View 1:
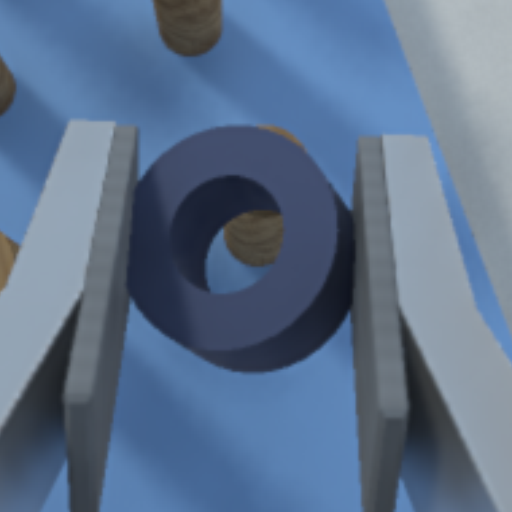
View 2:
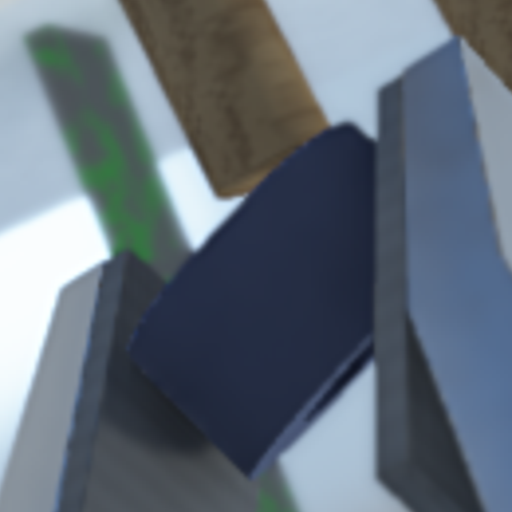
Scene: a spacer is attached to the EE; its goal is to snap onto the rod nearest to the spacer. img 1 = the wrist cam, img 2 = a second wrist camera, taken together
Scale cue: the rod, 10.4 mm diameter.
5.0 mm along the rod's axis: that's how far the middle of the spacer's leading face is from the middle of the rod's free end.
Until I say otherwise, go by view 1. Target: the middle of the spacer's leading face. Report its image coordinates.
(258, 264)

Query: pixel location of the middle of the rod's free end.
(265, 170)

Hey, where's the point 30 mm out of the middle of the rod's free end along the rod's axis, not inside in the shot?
(272, 114)

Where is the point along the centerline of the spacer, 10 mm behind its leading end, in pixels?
(231, 238)

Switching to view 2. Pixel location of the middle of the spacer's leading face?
(242, 236)

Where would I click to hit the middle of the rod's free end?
(276, 168)

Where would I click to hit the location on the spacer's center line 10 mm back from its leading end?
(345, 338)

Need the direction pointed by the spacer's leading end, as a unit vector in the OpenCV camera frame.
[-0.72, -0.65, 0.25]

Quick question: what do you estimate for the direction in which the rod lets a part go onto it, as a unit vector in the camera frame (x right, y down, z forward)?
[-0.45, -0.84, 0.30]

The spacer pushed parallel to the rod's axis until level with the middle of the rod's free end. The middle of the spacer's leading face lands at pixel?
(211, 173)

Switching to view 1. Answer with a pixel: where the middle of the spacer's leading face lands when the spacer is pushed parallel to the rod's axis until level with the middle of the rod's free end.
(257, 268)

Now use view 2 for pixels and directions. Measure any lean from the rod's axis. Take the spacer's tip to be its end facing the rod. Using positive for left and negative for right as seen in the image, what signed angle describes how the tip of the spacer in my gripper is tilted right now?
19.1°

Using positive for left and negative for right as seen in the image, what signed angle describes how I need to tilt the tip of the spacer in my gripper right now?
-19.1°

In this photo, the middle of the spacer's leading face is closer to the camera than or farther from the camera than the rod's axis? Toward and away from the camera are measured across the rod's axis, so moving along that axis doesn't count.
closer

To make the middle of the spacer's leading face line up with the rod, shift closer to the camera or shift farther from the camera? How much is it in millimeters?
farther, 9.8 mm

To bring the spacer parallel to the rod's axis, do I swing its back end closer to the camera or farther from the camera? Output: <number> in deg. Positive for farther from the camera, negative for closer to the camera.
0.0

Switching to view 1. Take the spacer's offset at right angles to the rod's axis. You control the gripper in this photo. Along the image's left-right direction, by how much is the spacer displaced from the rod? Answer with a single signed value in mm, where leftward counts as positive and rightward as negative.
+0.9 mm

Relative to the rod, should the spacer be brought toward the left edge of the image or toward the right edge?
It should be brought toward the right edge.
